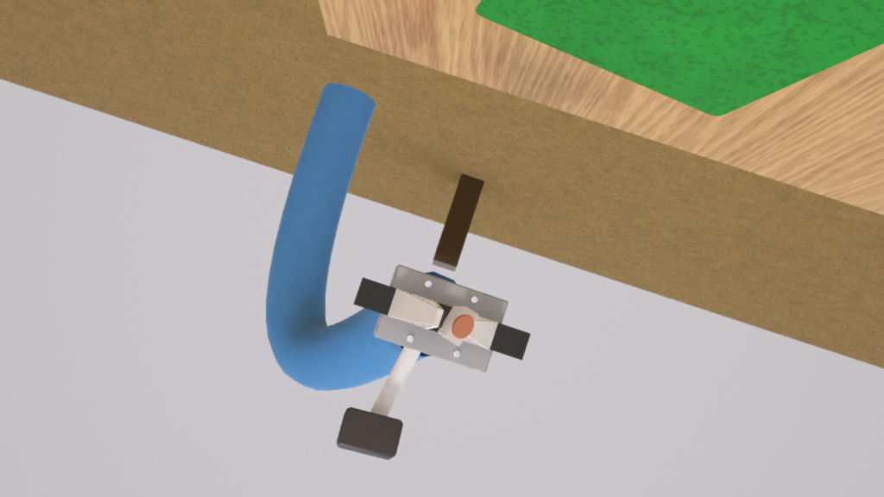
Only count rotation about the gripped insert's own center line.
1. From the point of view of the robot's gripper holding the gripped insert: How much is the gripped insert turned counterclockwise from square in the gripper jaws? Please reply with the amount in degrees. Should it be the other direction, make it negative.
14
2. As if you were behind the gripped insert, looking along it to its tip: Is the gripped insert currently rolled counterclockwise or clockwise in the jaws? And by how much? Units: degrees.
counterclockwise, 14°
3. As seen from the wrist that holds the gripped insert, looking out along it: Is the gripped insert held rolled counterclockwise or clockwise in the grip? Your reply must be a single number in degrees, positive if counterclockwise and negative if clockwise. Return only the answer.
14
